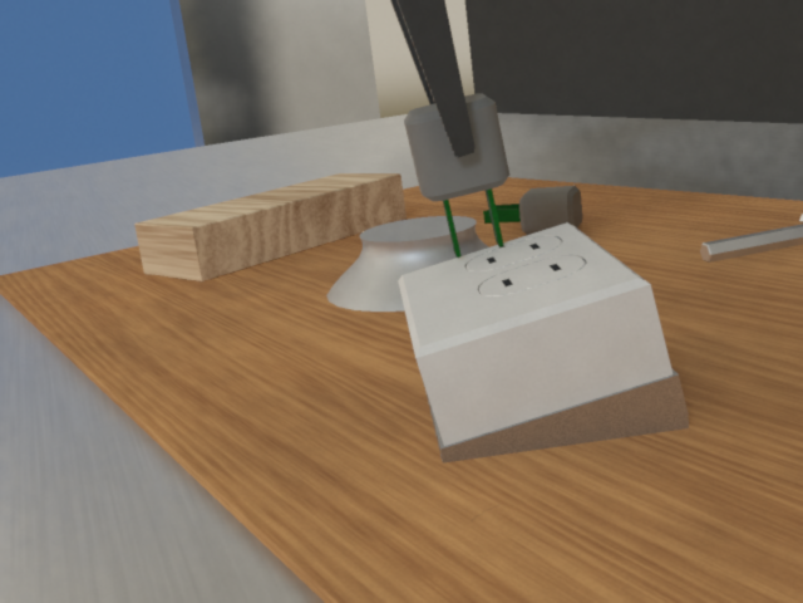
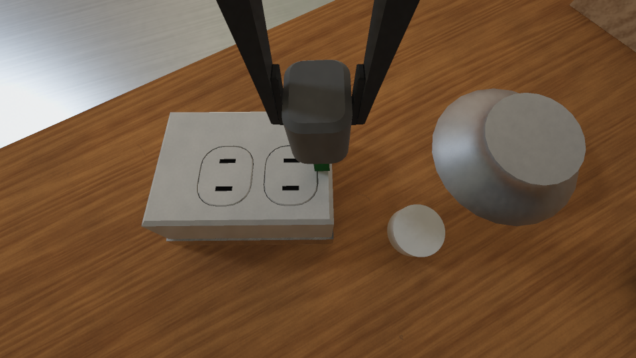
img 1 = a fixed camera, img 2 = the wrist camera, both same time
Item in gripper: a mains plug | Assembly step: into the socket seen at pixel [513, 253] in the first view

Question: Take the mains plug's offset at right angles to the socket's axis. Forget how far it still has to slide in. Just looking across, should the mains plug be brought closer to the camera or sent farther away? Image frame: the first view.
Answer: closer
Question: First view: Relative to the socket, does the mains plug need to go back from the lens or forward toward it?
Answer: Forward toward the lens, 12.2 mm.
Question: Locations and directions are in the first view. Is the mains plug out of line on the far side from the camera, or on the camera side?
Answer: On the far side from the camera, 12.2 mm.
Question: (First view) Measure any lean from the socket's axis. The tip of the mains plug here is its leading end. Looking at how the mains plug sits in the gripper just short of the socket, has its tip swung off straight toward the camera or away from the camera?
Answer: Its tip has swung 2.6° away from the camera.
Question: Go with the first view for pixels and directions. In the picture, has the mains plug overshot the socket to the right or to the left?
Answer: It has overshot to the left.
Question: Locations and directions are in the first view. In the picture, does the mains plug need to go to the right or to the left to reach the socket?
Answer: It needs to go to the right.
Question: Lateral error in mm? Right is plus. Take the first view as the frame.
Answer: -9.1 mm
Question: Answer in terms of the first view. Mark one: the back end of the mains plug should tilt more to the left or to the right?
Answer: left
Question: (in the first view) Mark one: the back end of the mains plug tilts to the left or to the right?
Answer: right
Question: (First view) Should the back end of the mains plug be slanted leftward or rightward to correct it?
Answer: It should be slanted leftward.
